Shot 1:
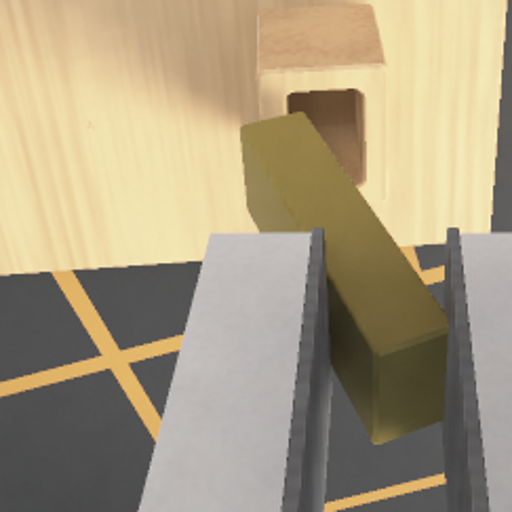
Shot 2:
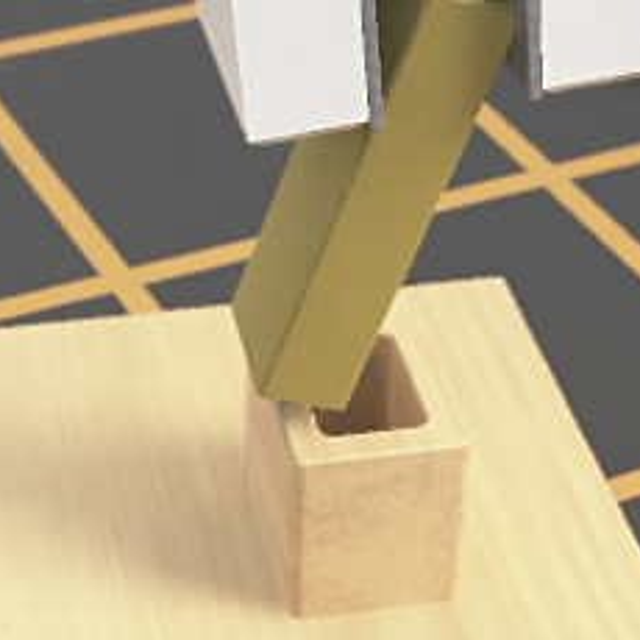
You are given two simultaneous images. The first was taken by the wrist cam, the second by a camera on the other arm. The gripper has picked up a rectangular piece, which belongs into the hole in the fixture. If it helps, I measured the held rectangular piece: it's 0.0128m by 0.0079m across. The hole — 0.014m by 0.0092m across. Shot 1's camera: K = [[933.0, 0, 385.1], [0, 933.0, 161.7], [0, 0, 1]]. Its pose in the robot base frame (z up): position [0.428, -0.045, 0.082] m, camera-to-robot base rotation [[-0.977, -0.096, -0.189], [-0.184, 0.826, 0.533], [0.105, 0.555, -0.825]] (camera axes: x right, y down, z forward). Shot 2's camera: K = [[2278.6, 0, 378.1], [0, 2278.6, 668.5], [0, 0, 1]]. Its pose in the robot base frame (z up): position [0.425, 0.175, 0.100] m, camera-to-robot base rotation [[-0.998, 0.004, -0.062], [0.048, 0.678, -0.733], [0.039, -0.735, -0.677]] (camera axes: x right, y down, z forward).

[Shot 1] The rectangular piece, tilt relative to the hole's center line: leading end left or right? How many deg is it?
left, 19 degrees

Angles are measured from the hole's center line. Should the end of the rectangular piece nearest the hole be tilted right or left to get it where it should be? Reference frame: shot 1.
right

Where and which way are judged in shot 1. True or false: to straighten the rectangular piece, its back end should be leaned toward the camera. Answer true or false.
true

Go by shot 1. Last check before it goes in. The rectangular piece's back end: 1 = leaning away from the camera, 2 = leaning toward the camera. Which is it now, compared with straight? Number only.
1
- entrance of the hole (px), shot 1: [326, 141]
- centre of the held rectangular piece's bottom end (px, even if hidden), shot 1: [274, 160]
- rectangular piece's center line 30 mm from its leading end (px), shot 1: [379, 332]
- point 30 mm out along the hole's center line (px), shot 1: [342, 310]
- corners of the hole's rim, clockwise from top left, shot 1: [284, 93], [362, 89], [364, 186], [291, 190]
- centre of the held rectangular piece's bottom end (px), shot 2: [285, 360]
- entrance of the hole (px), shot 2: [356, 381]
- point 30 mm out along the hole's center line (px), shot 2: [369, 59]
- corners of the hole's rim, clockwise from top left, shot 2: [286, 340], [388, 330], [429, 424], [322, 436]
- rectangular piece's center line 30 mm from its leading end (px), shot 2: [418, 48]
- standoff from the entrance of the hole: 3 mm
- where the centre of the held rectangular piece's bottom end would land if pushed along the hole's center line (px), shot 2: [284, 391]
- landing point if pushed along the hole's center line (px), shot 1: [274, 146]

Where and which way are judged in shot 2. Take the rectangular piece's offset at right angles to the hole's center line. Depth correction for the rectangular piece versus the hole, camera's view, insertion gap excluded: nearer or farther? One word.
farther

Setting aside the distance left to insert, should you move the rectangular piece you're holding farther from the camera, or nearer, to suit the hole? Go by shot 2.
Farther
